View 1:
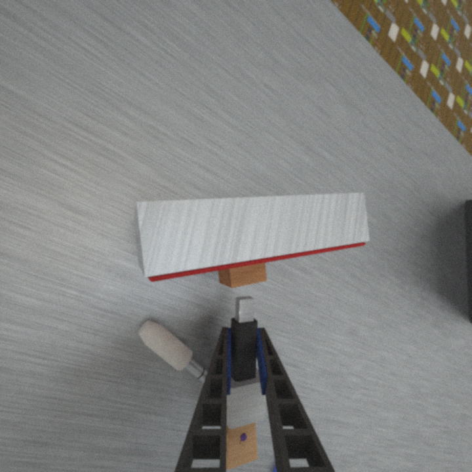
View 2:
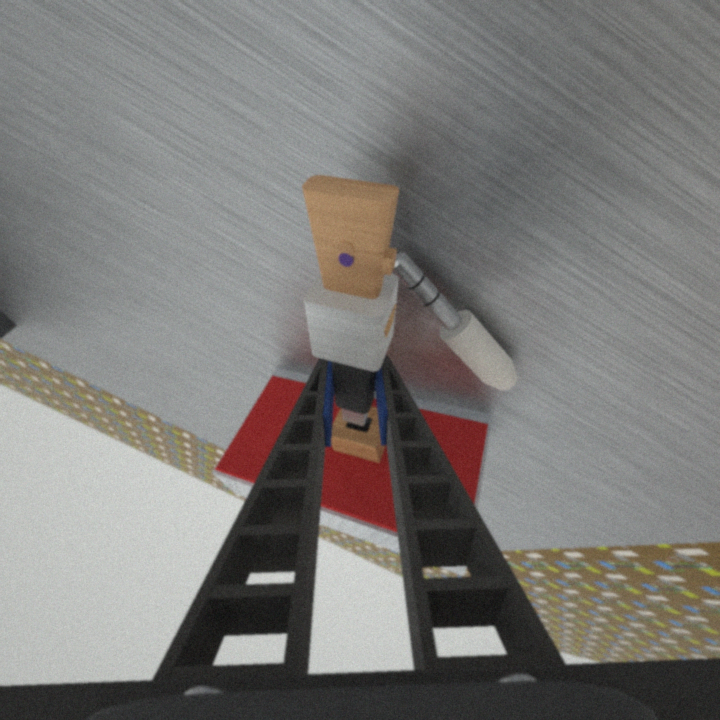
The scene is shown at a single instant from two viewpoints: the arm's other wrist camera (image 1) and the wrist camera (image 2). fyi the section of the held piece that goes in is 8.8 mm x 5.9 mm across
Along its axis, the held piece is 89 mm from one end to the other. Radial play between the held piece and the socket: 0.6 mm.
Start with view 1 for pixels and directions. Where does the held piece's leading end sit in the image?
[245, 297]
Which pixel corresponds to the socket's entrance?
[242, 282]
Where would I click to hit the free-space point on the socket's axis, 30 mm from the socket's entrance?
[248, 335]
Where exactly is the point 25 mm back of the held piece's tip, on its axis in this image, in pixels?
[243, 343]
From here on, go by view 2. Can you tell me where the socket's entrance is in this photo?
[359, 422]
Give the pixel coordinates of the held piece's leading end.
[355, 417]
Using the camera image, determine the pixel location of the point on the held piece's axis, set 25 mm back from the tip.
[354, 377]
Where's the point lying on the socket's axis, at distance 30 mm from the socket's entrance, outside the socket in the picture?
[346, 379]
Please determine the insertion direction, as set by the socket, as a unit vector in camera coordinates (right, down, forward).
[0.14, 0.63, 0.76]
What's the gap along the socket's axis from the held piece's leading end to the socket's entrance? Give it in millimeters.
8.1 mm
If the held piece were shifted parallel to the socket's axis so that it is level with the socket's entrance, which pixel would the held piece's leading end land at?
[358, 427]
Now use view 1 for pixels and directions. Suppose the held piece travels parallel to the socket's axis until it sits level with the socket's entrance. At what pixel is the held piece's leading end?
[243, 283]
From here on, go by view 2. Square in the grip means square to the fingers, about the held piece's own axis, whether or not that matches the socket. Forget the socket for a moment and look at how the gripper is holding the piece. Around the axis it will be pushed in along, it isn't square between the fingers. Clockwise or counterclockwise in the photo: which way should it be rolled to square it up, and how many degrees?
counterclockwise, 20 degrees
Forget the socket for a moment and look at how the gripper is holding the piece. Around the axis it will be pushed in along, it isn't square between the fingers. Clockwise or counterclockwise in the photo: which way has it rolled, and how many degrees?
clockwise, 20 degrees
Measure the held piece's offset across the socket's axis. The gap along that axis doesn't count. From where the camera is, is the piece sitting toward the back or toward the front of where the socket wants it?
front
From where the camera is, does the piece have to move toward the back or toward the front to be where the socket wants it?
back
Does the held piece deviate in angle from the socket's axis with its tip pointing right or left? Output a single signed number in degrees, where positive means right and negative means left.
-8
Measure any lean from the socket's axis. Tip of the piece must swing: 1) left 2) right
2
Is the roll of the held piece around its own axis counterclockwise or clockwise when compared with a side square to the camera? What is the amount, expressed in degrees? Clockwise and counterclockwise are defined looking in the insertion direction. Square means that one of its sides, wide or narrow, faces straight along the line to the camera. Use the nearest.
20° clockwise
